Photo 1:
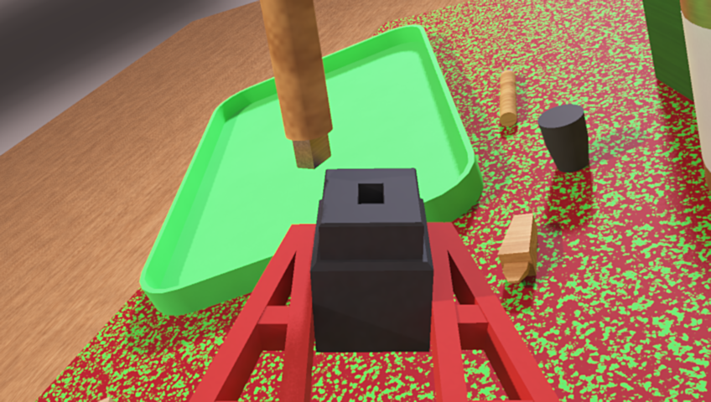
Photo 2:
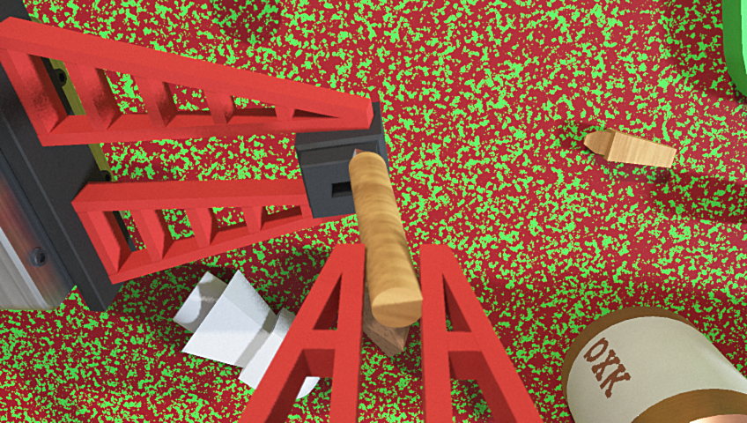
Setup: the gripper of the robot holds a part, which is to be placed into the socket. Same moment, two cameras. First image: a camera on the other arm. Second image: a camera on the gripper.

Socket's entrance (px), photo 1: (370, 193)
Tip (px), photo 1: (314, 162)
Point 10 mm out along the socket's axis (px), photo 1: (370, 133)
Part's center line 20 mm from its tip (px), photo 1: (293, 36)
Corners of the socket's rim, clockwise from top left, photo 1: (358, 183), (383, 183), (384, 203), (357, 204)
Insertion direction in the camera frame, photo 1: [0.02, 0.86, 0.51]
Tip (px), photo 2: (365, 157)
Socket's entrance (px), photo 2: (343, 189)
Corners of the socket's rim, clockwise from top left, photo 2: (328, 183), (356, 180), (358, 194), (331, 198)
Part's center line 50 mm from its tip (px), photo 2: (395, 294)
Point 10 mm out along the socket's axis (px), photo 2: (343, 215)
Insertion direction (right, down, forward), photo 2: [-0.02, -0.59, 0.80]
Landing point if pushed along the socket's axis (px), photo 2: (365, 152)
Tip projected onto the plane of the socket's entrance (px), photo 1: (315, 174)

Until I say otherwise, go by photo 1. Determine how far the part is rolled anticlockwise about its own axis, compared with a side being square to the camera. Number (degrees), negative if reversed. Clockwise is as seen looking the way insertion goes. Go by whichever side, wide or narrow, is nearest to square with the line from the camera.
-34

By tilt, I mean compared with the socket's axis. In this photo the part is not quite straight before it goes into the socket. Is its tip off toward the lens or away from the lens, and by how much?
Toward the lens, 6°

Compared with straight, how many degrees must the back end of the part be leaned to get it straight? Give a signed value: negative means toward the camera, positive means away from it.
-6°

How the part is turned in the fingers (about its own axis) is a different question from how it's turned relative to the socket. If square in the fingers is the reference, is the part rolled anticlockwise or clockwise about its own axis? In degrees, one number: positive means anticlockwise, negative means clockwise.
-18

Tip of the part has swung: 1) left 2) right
2

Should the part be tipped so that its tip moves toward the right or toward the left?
Its tip should move toward the left.

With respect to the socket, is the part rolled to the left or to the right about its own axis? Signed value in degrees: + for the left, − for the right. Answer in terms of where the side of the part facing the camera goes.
26

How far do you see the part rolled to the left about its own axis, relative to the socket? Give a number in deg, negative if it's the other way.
26

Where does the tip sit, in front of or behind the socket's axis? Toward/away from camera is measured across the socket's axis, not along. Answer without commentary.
Behind

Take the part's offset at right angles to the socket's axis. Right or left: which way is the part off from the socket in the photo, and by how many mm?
Left, 9 mm

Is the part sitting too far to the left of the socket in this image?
Yes

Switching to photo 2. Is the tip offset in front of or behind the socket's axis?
In front

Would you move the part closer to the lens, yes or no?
No
